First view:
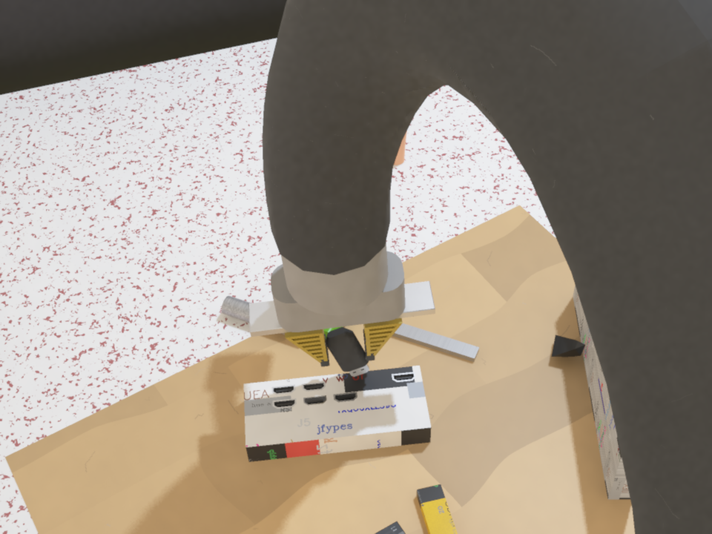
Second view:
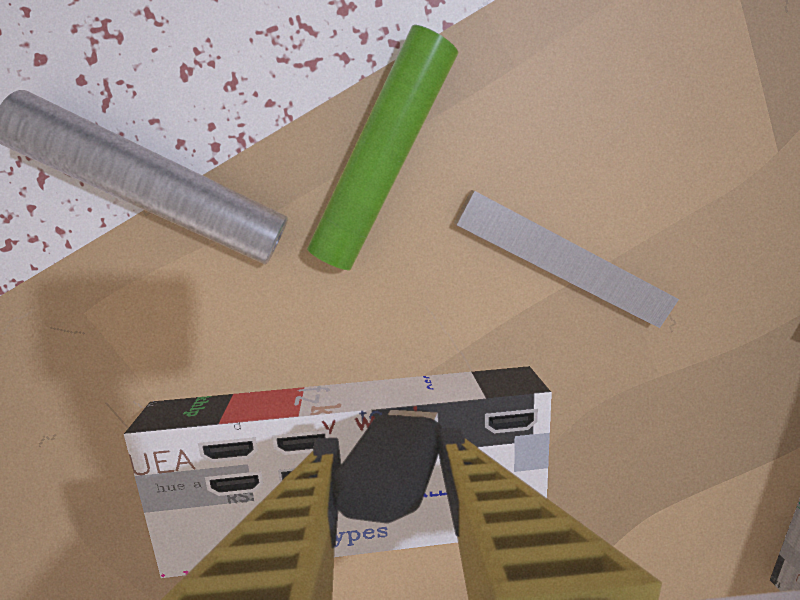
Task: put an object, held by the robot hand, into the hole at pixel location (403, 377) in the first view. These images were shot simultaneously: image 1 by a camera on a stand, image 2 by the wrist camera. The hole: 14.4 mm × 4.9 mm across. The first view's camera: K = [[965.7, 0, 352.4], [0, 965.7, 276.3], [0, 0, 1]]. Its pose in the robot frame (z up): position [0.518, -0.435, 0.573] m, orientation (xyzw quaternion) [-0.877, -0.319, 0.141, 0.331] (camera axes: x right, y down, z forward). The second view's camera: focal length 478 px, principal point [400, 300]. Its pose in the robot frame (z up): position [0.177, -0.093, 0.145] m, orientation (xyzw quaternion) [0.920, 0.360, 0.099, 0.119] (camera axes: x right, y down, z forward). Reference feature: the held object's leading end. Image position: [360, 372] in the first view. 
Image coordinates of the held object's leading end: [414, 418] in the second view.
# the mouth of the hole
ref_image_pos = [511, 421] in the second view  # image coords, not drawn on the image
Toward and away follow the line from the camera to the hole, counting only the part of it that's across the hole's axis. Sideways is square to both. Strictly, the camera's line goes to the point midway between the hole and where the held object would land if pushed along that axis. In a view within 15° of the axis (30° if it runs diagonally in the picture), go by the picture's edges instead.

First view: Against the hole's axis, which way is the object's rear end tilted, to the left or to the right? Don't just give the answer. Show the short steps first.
Tip at [360, 372]
30 mm back along its center line: [344, 345]
If it were straight, that would be at [359, 346]
The difference has a component of 15.3 px to the left
At about 1.46 px/mm, that's 15.3 / 1.46 = 10.5 mm
Its rear end leans asin(10.5 / 30) = 20° that way, so its tip points to the right
Answer: left
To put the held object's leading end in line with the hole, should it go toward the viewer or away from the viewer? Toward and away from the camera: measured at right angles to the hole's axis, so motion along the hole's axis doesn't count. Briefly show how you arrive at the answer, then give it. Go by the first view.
The first view: tip at [360, 372], hole at [403, 377]
The second view: tip at [414, 418], hole at [511, 421]
Let g be the gap along the axis, d the offset away from the first view's camera, and s the offset to the right in the first view
s ≈ -30.6 mm
In the first view it looks 3.0 mm out along the axis: 0.59 g + 0.81 d + 0.03 s = 3.0
In the second view it looks -14.2 mm out along the axis: 0.59 g - 0.67 d + 0.45 s = -14.2
Solving: g = 2.6 mm, d = 2.9 mm
Answer: toward
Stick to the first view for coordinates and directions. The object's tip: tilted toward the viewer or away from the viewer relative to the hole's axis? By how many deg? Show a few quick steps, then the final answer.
Tip at [360, 372]
30 mm back along its center line: [344, 345]
If it were straight, that would be at [359, 346]
The difference has a component of 2.8 px away from the viewer
At about 1.15 px/mm, that's 2.8 / 1.15 = 2.4 mm
Its rear end leans asin(2.4 / 30) = 5° that way, so its tip points toward the viewer
Answer: toward, 5°
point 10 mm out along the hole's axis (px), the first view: [404, 368]
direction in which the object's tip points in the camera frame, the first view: [0.38, 0.68, 0.63]
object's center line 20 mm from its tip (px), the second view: [396, 451]
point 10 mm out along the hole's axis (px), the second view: [522, 439]
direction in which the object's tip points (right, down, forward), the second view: [0.25, -0.18, 0.95]
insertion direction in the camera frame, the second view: [-0.10, -0.29, 0.95]
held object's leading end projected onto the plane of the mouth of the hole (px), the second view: [413, 413]
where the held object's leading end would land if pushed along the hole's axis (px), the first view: [360, 374]
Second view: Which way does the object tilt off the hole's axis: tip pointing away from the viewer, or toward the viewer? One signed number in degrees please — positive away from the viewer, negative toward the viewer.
13
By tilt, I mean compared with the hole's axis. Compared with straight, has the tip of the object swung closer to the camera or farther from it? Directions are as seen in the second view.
farther
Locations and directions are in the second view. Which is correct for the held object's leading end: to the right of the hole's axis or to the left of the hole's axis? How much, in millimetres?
left, 26.4 mm
